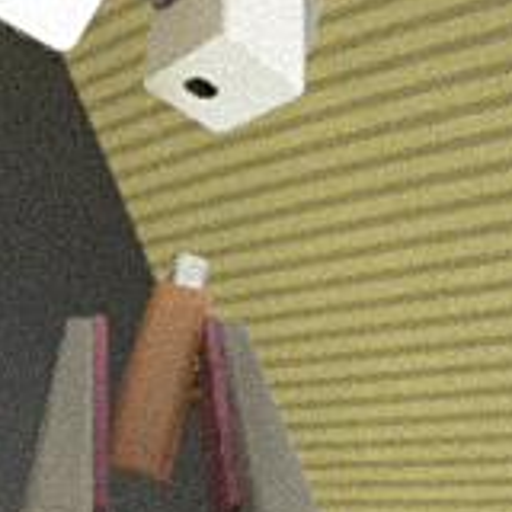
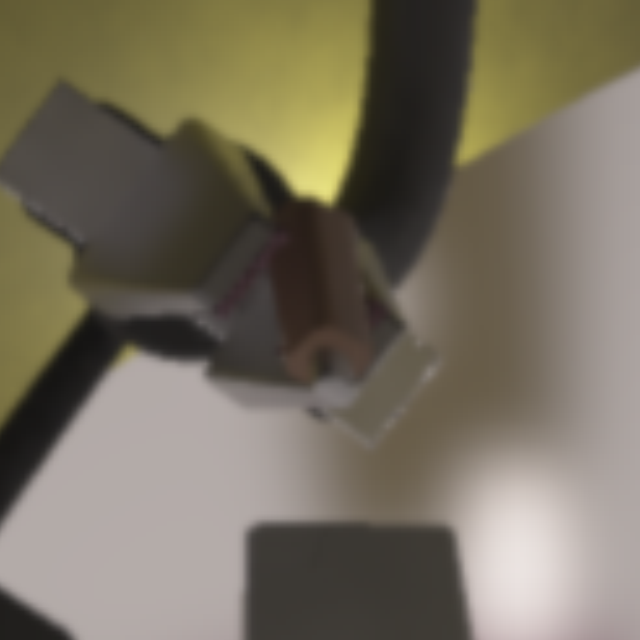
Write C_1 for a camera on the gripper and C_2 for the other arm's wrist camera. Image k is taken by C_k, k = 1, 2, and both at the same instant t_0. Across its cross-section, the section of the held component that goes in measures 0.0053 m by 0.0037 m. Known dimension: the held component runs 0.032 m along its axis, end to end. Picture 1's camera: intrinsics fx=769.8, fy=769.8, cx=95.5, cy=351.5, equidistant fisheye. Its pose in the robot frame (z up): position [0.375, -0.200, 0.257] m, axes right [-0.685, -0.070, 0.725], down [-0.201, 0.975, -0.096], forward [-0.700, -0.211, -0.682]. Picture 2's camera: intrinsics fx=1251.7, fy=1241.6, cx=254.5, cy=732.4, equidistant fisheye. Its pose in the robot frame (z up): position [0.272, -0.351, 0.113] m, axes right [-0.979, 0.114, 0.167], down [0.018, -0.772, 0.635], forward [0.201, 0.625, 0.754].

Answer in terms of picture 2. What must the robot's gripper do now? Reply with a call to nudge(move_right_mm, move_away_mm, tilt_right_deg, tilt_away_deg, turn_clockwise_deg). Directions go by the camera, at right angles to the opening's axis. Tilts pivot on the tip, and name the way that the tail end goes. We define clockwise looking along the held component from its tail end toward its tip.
nudge(-1.9, 0.6, 3, 9, 37)
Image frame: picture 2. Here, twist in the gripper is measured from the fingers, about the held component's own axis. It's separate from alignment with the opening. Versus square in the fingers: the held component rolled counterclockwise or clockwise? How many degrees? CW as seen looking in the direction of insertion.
Unclear from this view: somewhere between 19.0 degrees clockwise and 9.0 degrees counterclockwise. I'd look again from closer, or from another side.
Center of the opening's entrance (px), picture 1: (201, 88)
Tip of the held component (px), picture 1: (191, 259)
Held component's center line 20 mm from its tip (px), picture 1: (155, 389)
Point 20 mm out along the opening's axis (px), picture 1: (191, 193)
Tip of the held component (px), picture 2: (334, 393)
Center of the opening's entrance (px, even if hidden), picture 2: (327, 580)
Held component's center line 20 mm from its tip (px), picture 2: (316, 284)
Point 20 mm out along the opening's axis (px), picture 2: (320, 452)
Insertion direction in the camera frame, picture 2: [-0.01, 0.76, -0.65]
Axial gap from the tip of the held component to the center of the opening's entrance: 30.2 mm
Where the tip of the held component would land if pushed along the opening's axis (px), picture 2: (347, 573)
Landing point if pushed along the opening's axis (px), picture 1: (206, 95)
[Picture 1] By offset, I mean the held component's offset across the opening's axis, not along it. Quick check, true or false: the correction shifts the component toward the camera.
True
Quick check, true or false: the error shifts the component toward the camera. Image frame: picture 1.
False
